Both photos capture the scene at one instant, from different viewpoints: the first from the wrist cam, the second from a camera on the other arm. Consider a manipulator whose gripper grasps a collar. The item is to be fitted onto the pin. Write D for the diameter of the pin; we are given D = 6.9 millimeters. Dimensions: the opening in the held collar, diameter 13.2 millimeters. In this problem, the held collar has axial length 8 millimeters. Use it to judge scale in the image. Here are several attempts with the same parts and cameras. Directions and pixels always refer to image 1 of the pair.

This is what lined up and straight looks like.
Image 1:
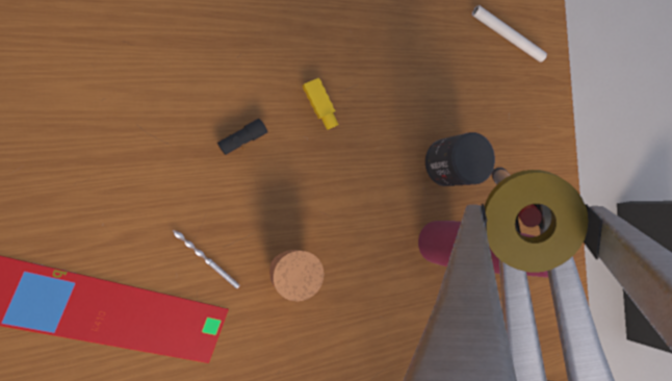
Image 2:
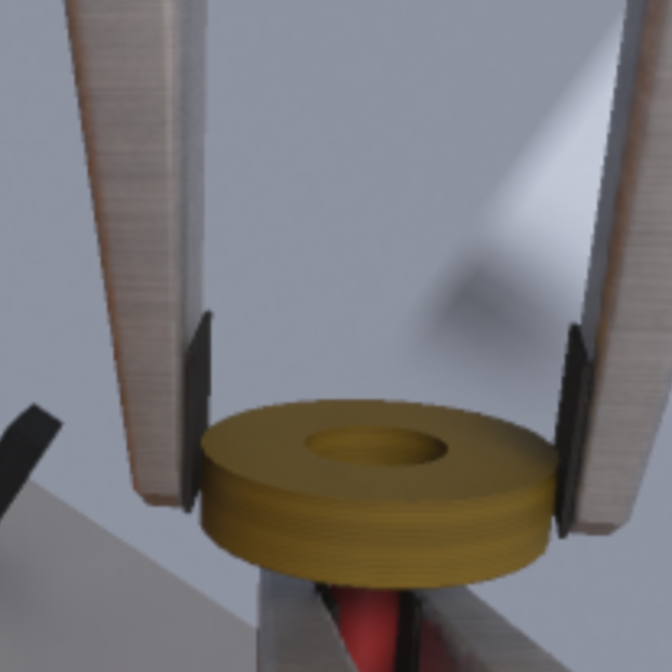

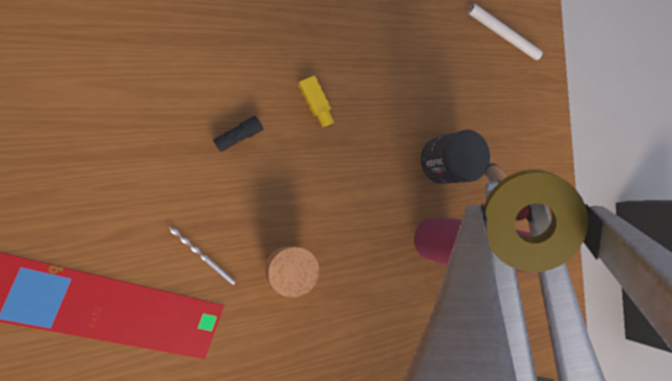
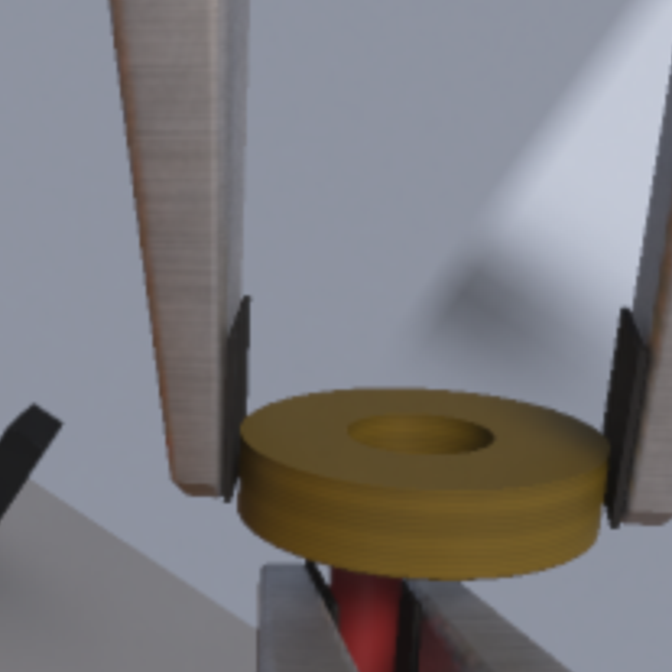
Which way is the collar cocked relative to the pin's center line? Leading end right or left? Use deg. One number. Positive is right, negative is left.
0
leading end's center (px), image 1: (531, 217)
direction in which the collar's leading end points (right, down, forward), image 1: [0.06, -0.21, 0.97]
